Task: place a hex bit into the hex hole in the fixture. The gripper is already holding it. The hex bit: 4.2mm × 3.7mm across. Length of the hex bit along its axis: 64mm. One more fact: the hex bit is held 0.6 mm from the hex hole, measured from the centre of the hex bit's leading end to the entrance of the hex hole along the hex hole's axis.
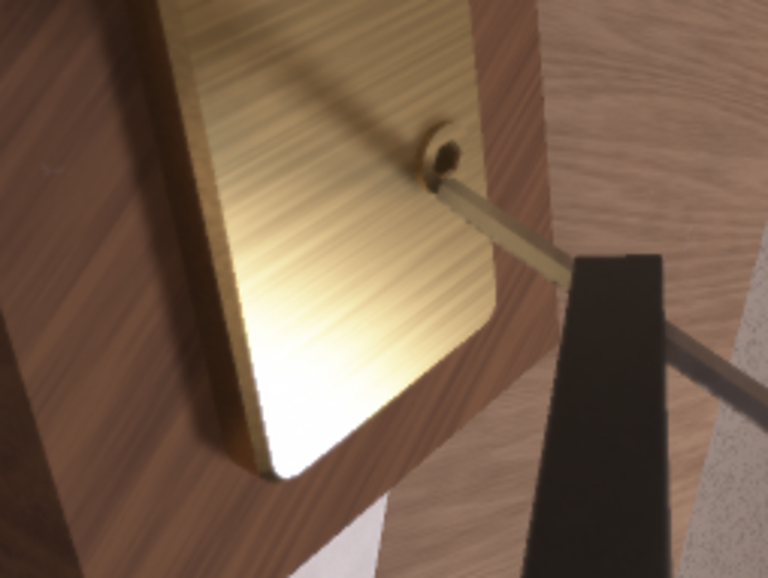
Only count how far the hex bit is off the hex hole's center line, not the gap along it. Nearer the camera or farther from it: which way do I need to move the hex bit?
Nearer the camera.
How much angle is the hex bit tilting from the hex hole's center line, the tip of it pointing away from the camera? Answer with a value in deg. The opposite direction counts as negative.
12
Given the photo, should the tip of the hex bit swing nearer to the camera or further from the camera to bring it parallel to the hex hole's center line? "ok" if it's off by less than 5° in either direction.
nearer
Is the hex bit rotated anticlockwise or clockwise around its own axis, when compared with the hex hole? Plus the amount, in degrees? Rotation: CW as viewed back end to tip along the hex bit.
Unclear from this view: probably between 29° clockwise and 9° anticlockwise. A closer look or another angle would help.
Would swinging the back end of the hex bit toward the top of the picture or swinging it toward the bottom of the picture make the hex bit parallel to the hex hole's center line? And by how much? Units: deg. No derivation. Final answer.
up, 10°
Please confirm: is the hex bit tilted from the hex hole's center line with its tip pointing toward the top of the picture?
yes
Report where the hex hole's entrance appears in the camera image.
(447, 159)
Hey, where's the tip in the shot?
(448, 191)
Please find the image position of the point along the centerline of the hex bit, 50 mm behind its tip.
(694, 361)
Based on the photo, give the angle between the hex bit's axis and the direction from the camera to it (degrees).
42°
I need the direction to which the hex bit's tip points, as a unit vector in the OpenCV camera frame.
[-0.63, -0.35, 0.69]
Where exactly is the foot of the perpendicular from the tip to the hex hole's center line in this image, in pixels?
(451, 160)
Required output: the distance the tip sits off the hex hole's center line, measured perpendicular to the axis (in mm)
4.4 mm
